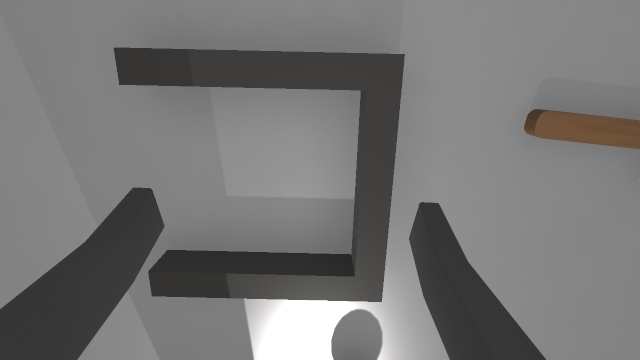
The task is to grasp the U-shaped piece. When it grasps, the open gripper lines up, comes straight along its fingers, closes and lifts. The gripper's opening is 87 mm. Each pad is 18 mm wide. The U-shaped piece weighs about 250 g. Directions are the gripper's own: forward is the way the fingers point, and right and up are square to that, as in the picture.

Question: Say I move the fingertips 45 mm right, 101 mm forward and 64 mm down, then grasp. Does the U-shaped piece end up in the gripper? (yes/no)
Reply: yes

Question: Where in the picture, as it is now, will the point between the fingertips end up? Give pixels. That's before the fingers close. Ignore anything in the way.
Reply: (368, 185)
